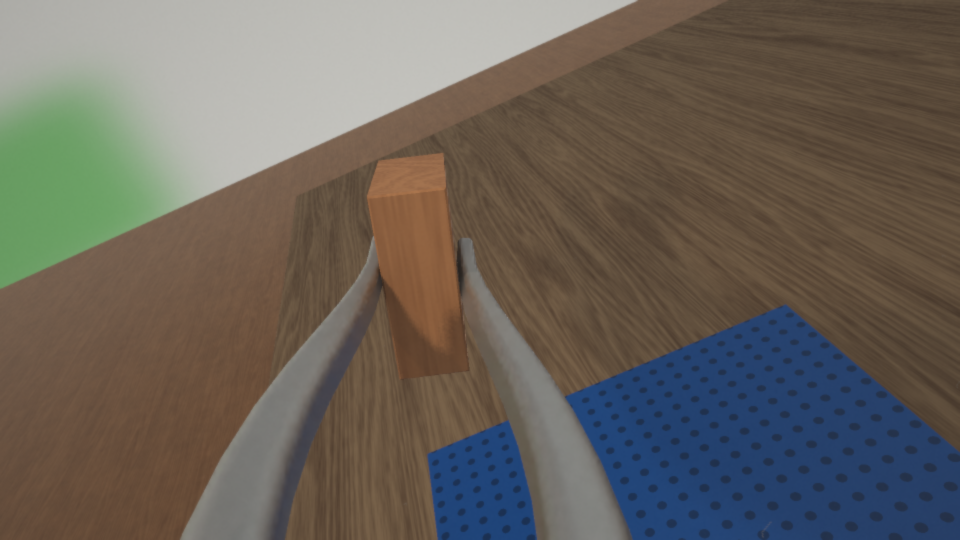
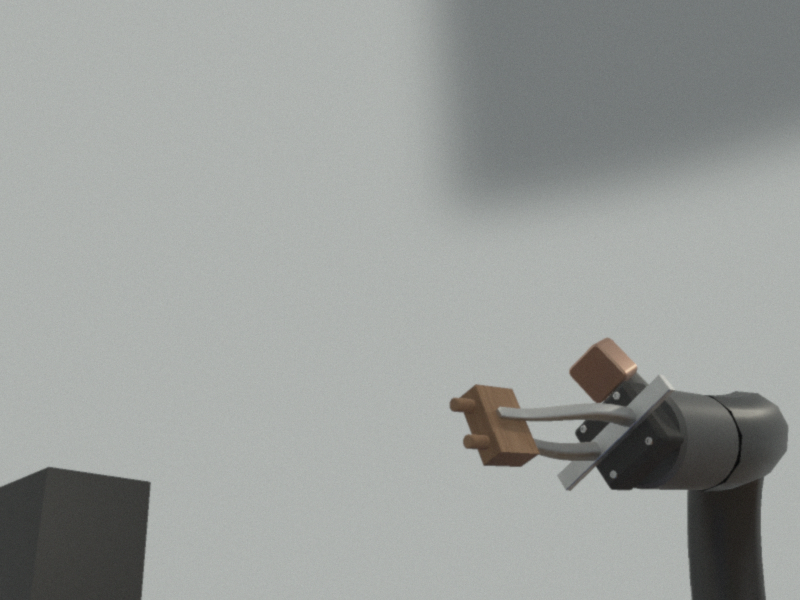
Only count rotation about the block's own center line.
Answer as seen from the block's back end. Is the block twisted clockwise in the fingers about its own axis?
No
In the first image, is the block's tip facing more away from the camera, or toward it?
Away
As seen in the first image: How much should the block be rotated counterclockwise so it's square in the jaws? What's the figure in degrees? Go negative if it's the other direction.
-10
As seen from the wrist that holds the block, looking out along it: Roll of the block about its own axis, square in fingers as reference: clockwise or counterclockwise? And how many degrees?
Counterclockwise, 10 degrees
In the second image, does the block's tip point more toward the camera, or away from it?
Toward
